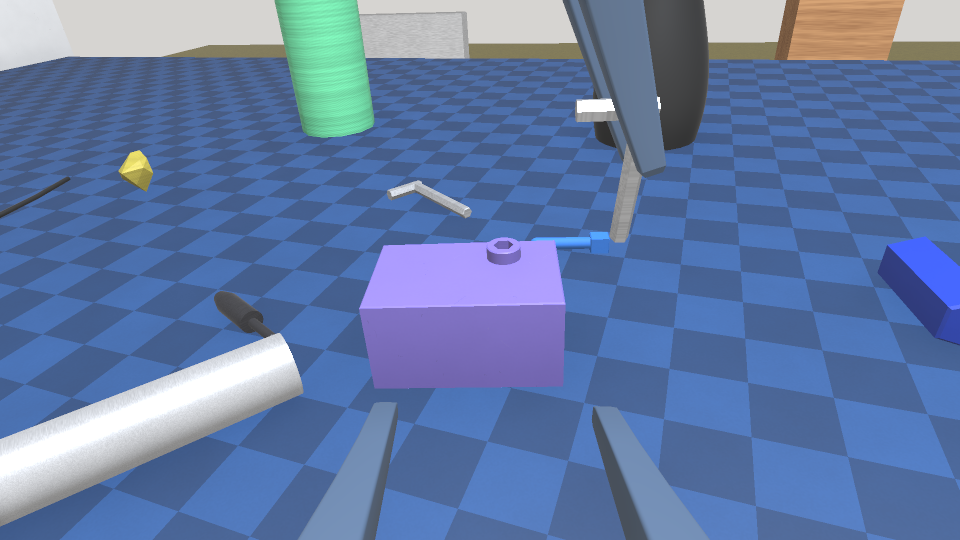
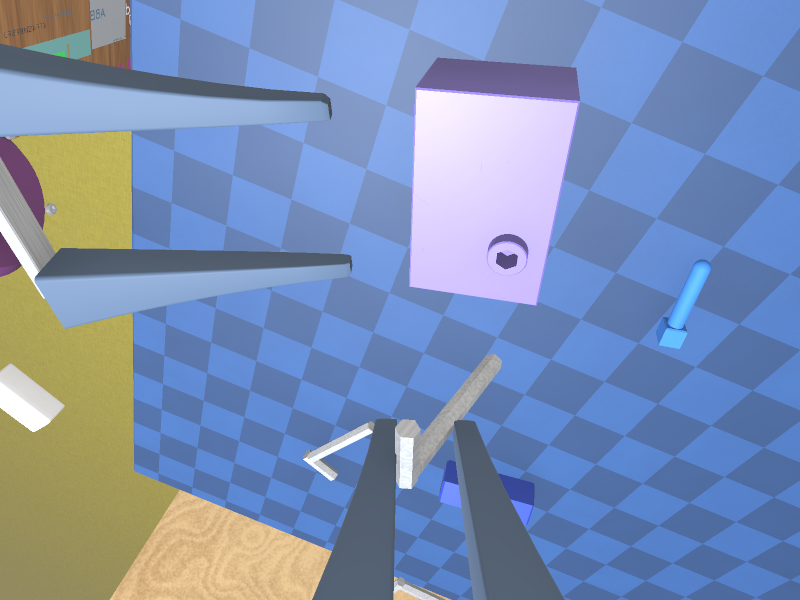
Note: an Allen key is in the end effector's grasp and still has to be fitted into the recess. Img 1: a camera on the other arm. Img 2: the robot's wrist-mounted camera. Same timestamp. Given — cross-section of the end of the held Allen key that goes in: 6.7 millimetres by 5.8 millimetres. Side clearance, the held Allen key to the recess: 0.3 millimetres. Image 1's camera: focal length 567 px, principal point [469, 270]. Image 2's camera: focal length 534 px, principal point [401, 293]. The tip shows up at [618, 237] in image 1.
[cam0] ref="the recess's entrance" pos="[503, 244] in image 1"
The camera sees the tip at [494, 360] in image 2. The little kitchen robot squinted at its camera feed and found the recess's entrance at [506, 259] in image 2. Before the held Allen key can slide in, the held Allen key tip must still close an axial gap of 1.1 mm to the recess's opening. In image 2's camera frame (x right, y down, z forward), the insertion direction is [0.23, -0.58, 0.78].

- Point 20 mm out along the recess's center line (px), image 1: [501, 193]
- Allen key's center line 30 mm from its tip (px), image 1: [631, 174]
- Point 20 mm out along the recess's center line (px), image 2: [501, 297]
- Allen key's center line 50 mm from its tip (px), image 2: [416, 459]
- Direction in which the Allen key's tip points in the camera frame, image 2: [0.57, -0.49, 0.66]
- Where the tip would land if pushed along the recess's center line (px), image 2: [494, 358]
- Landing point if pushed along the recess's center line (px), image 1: [618, 239]
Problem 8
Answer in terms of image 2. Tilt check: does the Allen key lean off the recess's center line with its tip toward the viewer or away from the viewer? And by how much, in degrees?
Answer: 0°
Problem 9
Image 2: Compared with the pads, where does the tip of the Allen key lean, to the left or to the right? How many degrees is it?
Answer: Right, 34°
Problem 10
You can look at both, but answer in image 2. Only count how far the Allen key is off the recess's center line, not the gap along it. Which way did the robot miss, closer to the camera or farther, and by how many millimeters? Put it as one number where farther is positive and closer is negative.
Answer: +41 mm
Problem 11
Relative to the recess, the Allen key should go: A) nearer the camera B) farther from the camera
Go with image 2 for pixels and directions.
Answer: A
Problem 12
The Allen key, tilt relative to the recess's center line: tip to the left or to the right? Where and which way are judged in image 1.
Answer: Left
